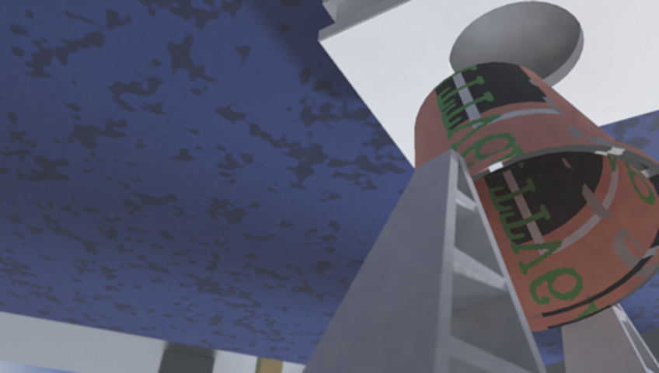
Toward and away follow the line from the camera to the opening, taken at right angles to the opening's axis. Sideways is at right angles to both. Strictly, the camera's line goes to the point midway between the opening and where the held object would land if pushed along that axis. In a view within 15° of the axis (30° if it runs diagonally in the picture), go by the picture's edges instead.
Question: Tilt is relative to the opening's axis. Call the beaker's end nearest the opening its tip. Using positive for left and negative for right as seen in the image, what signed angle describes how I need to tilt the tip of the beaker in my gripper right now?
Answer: -10°

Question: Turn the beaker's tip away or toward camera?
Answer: toward

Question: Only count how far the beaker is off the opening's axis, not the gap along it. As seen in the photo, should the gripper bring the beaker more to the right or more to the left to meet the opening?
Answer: It should bring it more to the right.

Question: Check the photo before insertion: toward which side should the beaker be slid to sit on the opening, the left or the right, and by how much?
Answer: The right, 9.6 mm

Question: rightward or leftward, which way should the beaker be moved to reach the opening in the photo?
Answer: rightward

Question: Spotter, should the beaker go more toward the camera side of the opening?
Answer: No

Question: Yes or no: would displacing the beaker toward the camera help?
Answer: No
